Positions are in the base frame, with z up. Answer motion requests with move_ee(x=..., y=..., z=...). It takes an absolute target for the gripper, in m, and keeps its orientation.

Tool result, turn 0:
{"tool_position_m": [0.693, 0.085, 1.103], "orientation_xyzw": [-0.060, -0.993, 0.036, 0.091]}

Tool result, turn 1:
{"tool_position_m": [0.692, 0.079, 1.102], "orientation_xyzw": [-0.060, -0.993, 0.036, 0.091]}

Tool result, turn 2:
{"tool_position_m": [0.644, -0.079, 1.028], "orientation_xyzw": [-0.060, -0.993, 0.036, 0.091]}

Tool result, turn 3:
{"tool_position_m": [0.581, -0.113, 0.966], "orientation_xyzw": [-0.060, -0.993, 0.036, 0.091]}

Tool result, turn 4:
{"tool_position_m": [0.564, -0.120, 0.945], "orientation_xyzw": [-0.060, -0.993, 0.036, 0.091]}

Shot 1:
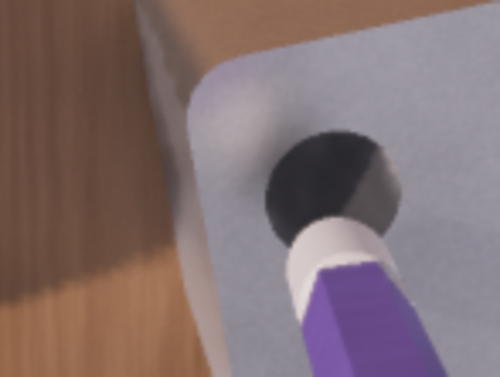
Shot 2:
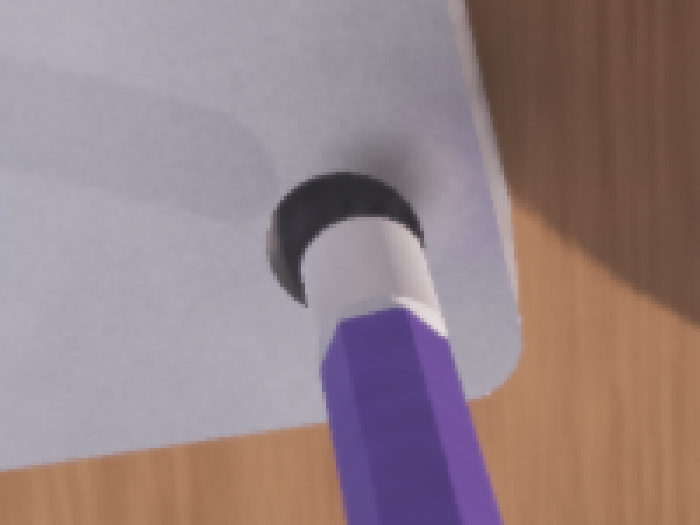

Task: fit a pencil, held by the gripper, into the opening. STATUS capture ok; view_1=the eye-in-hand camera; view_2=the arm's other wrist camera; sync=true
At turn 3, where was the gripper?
[0.581, -0.113, 0.966]
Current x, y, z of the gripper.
[0.564, -0.120, 0.945]
